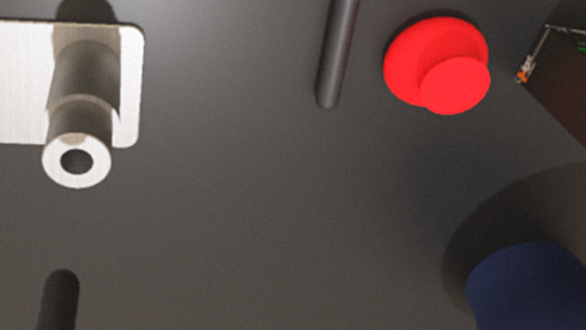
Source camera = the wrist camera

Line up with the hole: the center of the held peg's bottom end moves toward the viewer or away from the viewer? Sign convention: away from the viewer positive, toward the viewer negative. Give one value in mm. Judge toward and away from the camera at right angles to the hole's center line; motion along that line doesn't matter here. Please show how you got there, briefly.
Tip at (64,273), hole at (76,161)
Gap along the axis ≈ 32.9 mm
Pushed straight in, it lands at (76,174)
Its miss has a component of 12.8 px away from the viewer
Scale that way ≈ 2.81 px/mm
Offset = 12.8 / 2.81 = 4.6 mm
=> -4.6

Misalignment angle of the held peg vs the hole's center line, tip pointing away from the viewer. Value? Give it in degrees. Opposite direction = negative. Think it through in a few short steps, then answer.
If it were straight, the held peg would be seen about 50° from end-on
It's seen about 49° from end-on
Its tail end leans 50 - 49 = 1° toward the viewer, so its tip points away from the viewer
=> 1

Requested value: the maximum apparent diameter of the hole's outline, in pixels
34

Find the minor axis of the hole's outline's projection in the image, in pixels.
27

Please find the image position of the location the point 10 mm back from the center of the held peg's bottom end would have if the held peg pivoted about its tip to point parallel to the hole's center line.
(59,312)
